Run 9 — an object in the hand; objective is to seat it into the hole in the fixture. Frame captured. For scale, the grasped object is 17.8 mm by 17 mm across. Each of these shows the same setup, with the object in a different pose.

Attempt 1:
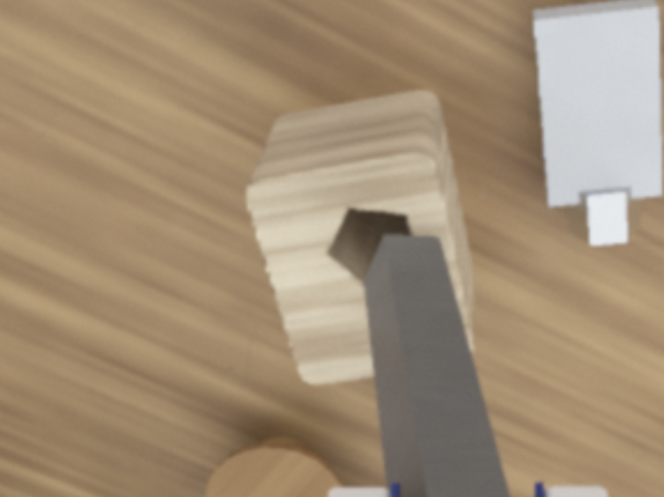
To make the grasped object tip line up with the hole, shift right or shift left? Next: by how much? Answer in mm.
7.6 mm left
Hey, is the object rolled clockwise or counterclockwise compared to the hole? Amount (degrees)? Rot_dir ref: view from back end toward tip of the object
2° counterclockwise
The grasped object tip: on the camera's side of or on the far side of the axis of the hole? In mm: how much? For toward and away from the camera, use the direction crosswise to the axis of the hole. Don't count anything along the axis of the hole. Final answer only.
1.1 mm to the camera's side
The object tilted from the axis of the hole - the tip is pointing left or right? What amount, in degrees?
7° left
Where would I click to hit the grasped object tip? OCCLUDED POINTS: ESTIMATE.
(408, 268)

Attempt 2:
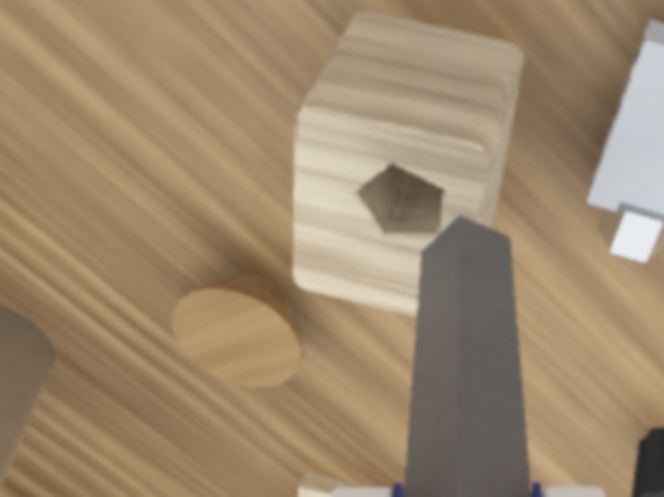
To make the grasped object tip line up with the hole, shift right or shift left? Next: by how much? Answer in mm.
16.1 mm left
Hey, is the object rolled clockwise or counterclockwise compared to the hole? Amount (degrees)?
1° counterclockwise
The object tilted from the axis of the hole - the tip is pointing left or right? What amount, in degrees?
7° left
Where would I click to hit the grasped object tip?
(468, 255)

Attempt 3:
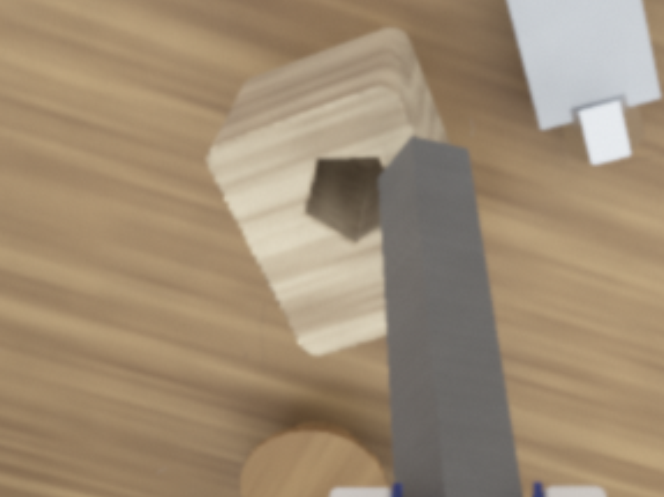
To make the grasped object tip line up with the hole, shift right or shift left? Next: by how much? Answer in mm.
13.8 mm left
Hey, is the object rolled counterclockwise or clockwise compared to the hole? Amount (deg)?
20° clockwise
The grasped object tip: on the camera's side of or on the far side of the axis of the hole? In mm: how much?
8.3 mm to the camera's side
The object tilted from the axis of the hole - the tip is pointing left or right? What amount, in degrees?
7° left
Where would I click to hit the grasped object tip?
(427, 172)

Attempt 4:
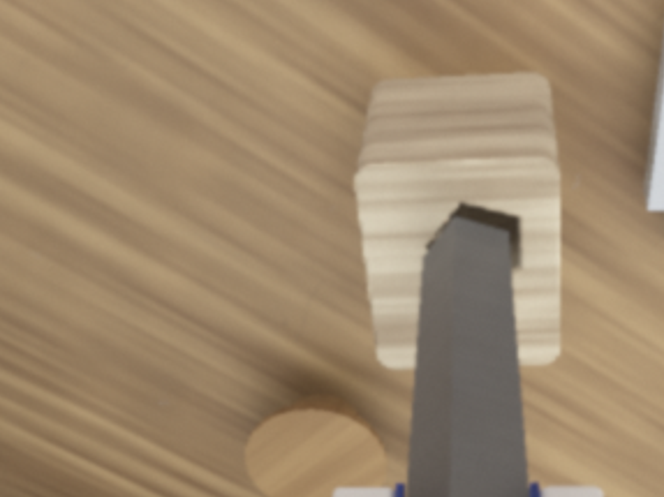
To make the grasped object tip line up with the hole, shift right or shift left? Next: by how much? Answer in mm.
1.7 mm right
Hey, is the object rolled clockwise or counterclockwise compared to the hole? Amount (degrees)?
3° clockwise
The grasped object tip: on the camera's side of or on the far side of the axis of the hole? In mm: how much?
1.5 mm to the far side
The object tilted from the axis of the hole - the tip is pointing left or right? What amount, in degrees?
1° left
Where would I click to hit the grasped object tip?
(469, 255)

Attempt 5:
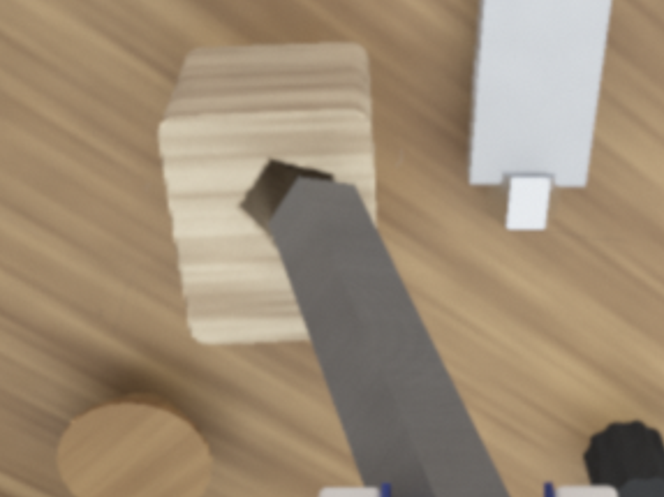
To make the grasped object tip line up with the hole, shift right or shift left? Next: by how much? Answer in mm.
4.8 mm left
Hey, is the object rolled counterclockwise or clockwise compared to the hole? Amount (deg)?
0°
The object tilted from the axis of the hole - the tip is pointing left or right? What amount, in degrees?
15° left
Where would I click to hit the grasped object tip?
(316, 213)

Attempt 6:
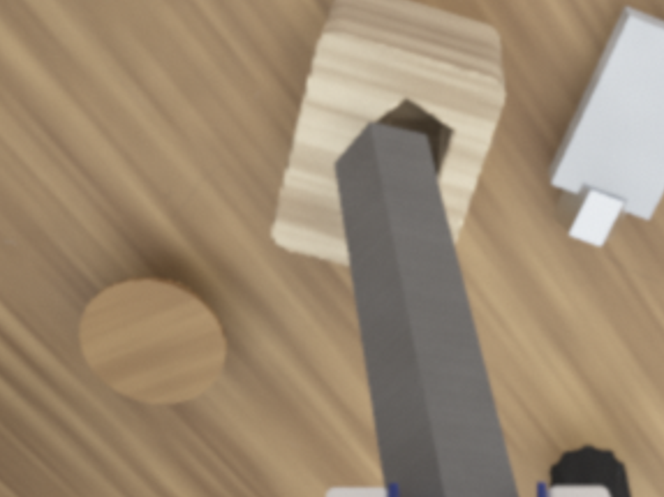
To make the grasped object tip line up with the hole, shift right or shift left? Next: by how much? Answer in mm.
4.4 mm right
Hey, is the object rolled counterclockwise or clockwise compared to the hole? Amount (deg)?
14° counterclockwise
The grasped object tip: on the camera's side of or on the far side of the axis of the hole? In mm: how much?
6.5 mm to the camera's side
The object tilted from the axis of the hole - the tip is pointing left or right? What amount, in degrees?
13° left
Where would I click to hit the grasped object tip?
(383, 158)

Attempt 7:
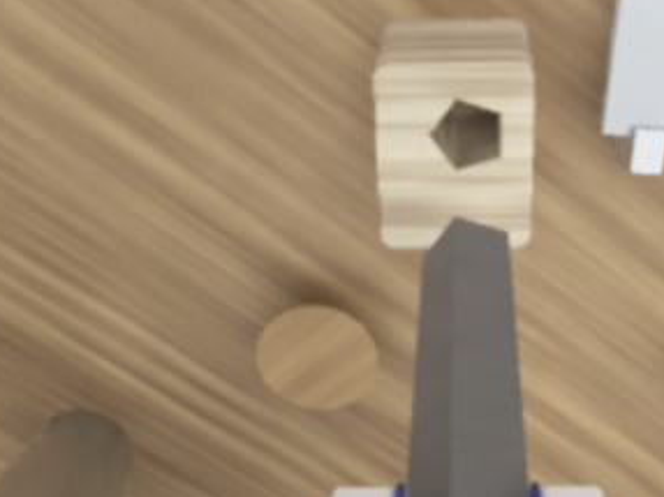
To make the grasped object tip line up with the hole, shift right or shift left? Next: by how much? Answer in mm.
0.0 mm
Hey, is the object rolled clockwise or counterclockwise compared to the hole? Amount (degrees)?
0°
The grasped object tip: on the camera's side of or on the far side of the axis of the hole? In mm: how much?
0.0 mm
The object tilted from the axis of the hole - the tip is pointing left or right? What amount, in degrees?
0°
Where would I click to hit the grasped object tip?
(469, 255)
